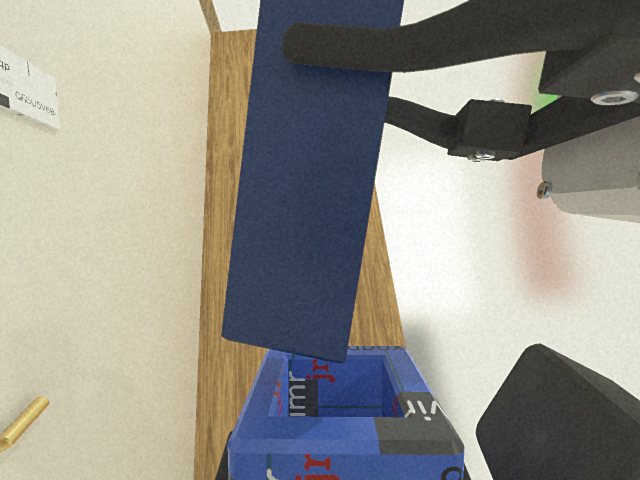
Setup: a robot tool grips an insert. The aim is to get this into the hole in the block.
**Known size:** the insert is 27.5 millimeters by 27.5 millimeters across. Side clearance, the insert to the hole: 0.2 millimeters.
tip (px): (295, 330)
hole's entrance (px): (336, 380)
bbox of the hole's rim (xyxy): [273, 356, 405, 414]
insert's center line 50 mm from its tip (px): (323, 130)
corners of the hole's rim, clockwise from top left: (287, 356), (382, 356), (405, 414), (273, 413)
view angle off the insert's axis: 68°
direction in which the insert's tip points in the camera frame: [-0.14, 0.98, 0.11]
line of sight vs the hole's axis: 62°
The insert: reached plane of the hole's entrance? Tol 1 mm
no
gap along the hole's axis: 12 mm
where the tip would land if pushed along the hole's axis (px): (295, 377)
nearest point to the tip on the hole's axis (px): (336, 333)
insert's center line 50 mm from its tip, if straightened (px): (292, 129)
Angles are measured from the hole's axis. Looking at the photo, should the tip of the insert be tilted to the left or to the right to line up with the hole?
To the right.
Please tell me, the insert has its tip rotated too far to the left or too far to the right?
Too far to the left.
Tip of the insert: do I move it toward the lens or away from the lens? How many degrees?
Toward the lens, 2°
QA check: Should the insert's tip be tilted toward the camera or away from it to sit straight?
The tip should be tilted 2° toward the camera.
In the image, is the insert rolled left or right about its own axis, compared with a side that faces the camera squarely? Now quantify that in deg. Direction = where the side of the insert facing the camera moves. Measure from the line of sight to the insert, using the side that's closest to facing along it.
left, 10°
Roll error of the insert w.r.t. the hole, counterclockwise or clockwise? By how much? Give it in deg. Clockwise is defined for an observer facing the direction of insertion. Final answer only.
clockwise, 7°
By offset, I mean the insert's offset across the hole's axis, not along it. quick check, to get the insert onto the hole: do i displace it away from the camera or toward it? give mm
toward the camera, 2 mm
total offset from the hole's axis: 11 mm
